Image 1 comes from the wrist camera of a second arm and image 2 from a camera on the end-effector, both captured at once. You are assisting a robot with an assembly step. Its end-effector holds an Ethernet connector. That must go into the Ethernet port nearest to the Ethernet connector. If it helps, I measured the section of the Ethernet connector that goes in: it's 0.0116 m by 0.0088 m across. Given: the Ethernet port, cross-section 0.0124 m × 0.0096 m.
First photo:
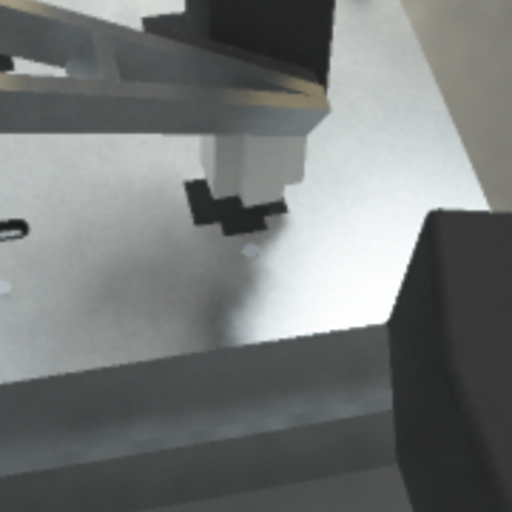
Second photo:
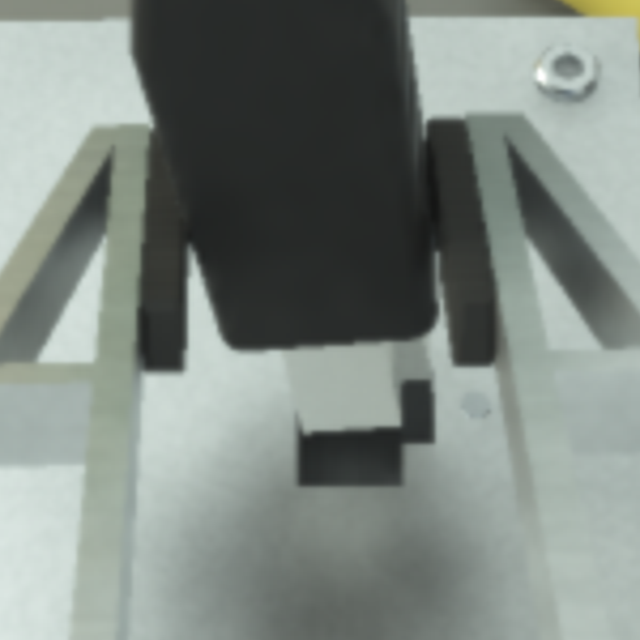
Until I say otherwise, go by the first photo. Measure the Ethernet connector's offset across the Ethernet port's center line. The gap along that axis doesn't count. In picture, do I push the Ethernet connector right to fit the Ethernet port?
No

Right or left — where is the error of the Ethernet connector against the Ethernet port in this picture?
Right

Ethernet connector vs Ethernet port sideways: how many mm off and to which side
1.6 mm, right

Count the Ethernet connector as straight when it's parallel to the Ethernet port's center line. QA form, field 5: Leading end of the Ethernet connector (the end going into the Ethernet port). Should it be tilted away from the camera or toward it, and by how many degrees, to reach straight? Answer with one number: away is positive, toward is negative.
5°

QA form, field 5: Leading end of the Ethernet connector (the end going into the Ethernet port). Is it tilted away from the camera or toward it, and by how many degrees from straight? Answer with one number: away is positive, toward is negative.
-5°

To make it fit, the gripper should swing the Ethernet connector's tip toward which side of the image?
Left

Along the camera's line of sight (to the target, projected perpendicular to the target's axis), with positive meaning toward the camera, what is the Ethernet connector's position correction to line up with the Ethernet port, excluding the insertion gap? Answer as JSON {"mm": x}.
{"mm": 0.6}

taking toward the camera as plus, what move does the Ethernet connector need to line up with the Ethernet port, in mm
+0.6 mm

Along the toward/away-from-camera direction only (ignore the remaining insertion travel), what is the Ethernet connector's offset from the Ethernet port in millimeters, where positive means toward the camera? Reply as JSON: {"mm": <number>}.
{"mm": -0.6}
